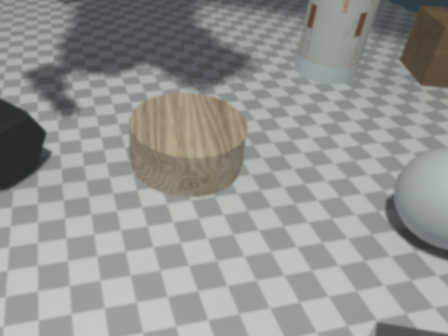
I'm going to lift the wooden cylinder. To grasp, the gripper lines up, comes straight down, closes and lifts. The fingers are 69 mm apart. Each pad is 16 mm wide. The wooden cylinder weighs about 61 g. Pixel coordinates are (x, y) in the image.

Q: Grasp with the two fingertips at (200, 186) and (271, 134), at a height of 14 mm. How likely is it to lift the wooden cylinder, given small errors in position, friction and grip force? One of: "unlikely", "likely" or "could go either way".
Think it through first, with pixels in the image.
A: Way in: clear.
The fingers overlap it by 14 mm from their tips.
They only catch its edge, so the first finger pushes it aside.
Answer: unlikely
